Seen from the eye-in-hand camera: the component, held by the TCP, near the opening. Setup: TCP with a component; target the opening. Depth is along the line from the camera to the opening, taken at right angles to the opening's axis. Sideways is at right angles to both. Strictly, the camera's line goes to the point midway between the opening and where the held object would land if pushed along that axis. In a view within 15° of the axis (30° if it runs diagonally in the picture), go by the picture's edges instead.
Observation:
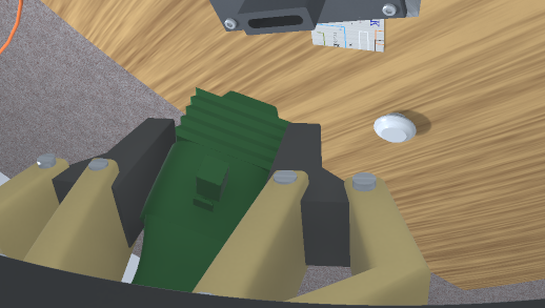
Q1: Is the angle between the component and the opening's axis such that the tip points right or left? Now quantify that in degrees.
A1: right, 1°

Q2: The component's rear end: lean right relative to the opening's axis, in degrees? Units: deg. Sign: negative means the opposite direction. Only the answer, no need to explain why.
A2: -1

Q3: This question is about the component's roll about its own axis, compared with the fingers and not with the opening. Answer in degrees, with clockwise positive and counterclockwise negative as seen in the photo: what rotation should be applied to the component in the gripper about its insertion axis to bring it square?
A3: -18°

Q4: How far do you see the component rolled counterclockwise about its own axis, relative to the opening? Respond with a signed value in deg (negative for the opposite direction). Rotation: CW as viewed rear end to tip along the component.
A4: -31

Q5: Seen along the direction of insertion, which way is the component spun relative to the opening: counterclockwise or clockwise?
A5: It's spun clockwise.

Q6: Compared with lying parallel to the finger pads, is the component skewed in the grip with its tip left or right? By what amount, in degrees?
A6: right, 10°

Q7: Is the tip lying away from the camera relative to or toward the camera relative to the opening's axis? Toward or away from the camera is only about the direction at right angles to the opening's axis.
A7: away

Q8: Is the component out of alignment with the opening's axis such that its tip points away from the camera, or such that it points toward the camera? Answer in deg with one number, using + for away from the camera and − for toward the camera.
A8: 1

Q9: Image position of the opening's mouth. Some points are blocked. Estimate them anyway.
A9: (274, 21)

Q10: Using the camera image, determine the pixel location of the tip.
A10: (252, 101)

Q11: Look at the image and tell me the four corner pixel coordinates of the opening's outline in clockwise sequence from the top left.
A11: (246, 19), (300, 14), (304, 24), (251, 28)

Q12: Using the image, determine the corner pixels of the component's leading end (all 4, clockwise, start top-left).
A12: (229, 89), (277, 107), (275, 112), (228, 95)

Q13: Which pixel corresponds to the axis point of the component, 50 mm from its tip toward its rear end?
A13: (186, 266)

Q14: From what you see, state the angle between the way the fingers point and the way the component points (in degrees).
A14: 29°

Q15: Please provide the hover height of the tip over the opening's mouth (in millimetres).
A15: 26 mm

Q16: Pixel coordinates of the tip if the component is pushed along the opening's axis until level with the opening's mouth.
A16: (279, 36)

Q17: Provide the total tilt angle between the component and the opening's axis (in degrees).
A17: 2°
